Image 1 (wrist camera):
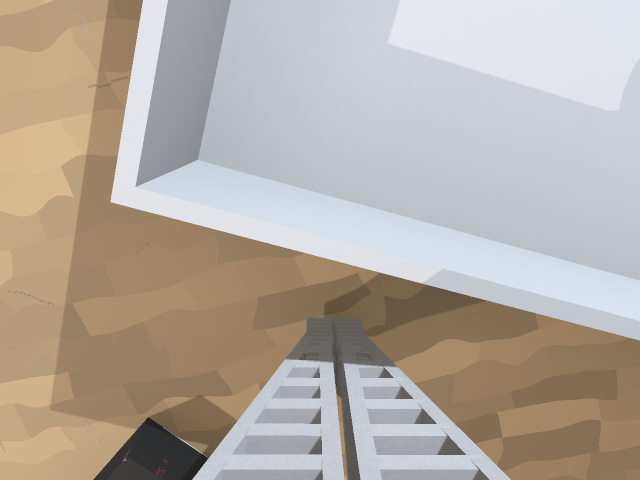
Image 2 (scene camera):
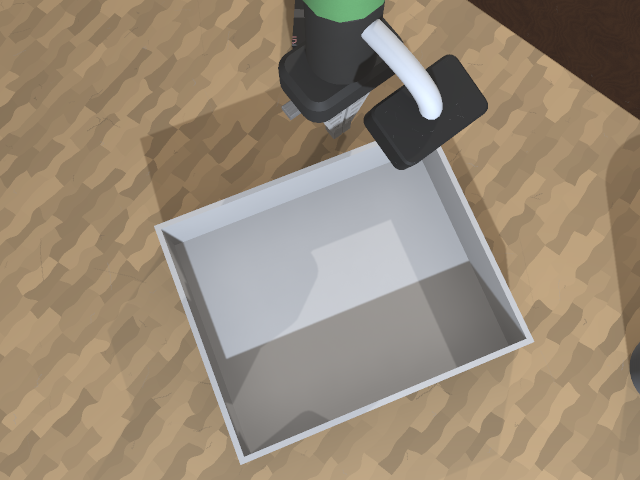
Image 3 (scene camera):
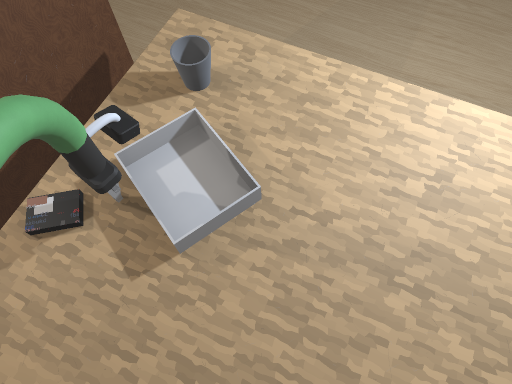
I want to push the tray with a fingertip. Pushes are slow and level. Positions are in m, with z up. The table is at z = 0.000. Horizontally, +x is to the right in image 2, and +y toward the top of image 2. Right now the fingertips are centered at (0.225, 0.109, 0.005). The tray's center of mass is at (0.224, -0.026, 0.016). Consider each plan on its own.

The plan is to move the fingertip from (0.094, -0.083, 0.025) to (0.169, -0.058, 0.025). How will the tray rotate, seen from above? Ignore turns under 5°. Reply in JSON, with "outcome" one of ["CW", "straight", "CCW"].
{"outcome": "straight"}

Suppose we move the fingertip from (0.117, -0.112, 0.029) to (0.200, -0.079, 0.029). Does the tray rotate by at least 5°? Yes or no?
Yes

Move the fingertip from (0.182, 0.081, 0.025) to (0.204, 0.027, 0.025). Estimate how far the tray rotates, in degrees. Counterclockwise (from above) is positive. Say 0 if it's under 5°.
0

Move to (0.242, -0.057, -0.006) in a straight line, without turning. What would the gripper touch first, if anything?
The tray

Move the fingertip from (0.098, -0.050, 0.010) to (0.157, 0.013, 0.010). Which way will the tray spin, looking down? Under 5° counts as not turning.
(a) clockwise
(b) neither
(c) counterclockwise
a

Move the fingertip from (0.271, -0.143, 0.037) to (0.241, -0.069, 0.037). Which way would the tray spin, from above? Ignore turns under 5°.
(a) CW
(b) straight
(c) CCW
b

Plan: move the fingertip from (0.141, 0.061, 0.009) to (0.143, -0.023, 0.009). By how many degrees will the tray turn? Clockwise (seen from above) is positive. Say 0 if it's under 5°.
-23

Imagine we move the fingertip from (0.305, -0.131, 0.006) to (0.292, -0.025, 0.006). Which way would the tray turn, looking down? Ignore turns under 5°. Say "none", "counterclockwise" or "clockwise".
counterclockwise

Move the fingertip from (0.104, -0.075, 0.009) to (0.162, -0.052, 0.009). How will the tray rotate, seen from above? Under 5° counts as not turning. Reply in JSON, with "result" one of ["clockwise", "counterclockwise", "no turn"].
{"result": "no turn"}

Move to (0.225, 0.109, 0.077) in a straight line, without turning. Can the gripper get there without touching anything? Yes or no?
Yes
